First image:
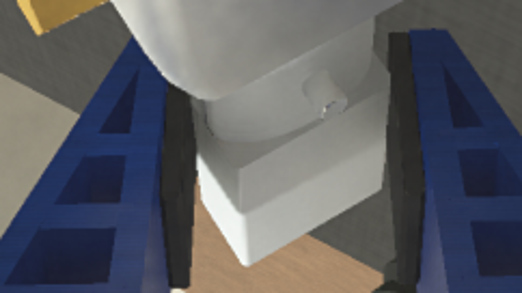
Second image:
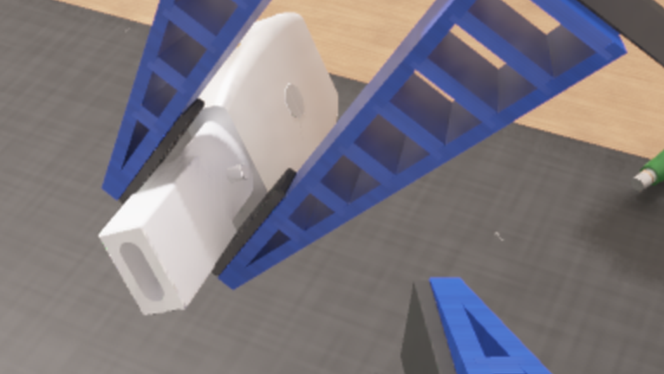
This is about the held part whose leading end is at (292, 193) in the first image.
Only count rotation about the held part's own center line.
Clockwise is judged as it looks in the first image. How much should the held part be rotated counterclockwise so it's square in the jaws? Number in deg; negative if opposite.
-31
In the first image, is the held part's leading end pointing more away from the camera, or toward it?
away
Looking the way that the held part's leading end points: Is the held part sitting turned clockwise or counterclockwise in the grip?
counterclockwise
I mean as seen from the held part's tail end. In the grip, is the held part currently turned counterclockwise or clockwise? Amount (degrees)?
counterclockwise, 31°
